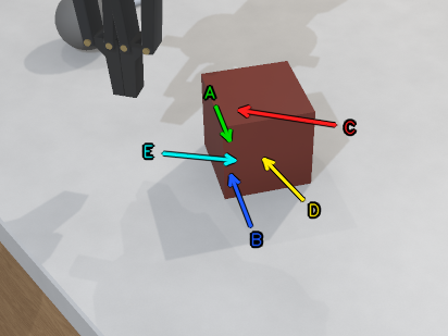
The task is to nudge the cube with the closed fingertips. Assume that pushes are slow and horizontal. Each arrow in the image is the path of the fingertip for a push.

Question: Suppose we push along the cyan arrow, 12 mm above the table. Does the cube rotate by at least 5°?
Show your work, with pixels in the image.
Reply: The push goes from [163, 153] to [234, 160].
In the image, it goes mostly right.
The center of mass is at [256, 129]. Projected to the push's height, it's at [256, 149].
The push's line passes below the center of mass.
Pushing right, below the center of mass, turns it counterclockwise.
Answer: Yes.
